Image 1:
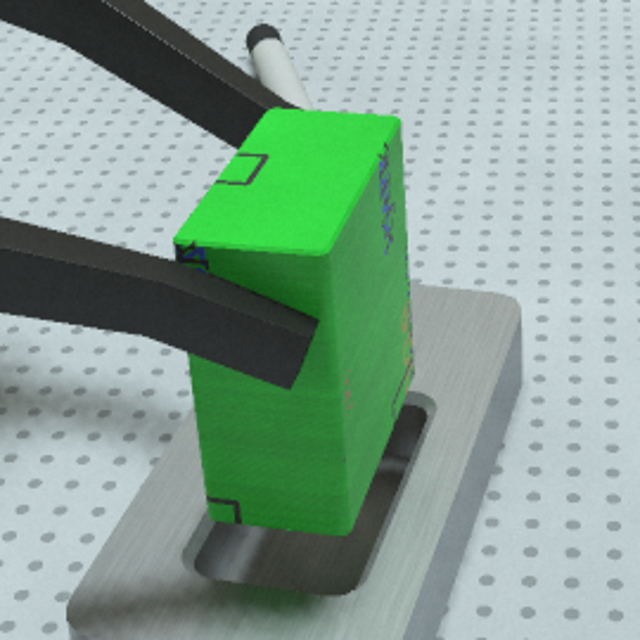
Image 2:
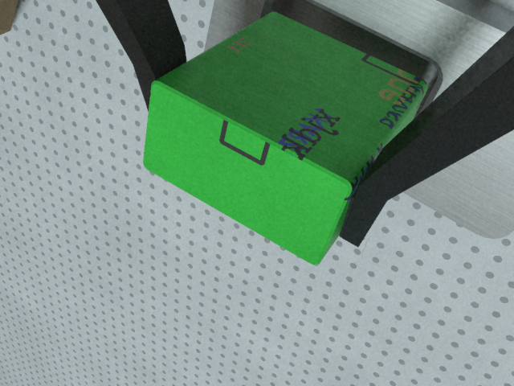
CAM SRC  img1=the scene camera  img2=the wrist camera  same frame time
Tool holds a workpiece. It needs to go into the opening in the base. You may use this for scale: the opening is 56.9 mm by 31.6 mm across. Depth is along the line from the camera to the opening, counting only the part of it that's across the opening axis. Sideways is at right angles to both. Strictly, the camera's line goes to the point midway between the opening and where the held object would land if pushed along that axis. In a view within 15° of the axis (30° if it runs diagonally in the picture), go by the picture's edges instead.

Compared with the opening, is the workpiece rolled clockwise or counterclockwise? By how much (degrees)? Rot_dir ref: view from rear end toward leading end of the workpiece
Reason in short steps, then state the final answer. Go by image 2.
Across its leading end, its midline runs from [262, 49] to [410, 120]
Matched to the opening, that would run from [263, 47] to [409, 122]
So it's rolled about 2° counterclockwise
=> Counterclockwise, 2°
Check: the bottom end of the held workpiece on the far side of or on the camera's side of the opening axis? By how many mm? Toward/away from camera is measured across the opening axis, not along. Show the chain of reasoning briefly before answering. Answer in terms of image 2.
Image 2: leading end at [334, 83], opening at [336, 72]
Image 1: leading end at [317, 441], opening at [316, 477]
Let g be the gap along the axis, d the offset away from image 2's camera, and s the offset downward in image 2
s ≈ 2.0 mm
In image 2 it looks 2.7 mm out along the axis: 0.51 g + 0.86 d - 0.01 s = 2.7
In image 1 it looks 6.6 mm out along the axis: 0.78 g - 0.46 d + 0.43 s = 6.6
Solving: g = 6.8 mm, d = -0.9 mm
=> Camera's side, 0.9 mm
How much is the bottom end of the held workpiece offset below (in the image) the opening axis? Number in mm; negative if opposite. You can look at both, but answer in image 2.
2.0
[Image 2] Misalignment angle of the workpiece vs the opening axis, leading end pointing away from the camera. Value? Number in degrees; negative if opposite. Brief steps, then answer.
If it were straight, the workpiece would be seen about 32° from end-on
It's seen about 31° from end-on
Its rear end leans 32 - 31 = 1° towards the camera, so its leading end points away from the camera
=> 1
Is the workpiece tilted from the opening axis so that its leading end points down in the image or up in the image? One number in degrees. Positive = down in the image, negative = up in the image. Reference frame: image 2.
-1
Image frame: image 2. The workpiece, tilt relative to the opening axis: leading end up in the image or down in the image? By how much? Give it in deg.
Up, 1°
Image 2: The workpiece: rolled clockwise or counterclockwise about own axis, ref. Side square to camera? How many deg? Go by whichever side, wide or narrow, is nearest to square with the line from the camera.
Counterclockwise, 25°
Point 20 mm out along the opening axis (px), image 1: [308, 393]
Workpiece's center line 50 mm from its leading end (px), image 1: [298, 216]
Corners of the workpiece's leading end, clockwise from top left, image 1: [293, 360], [413, 372], [346, 537], [209, 520]
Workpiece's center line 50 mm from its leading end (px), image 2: [253, 158]
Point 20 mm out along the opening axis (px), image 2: [309, 96]
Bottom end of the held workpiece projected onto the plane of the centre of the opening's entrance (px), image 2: [342, 75]
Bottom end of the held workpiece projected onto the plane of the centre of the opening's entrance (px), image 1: [320, 469]
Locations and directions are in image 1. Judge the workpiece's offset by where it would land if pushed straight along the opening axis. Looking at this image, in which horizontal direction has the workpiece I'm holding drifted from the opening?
To the right.
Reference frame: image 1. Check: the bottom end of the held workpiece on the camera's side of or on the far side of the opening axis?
Far side
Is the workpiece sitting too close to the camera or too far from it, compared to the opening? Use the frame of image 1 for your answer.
Too far
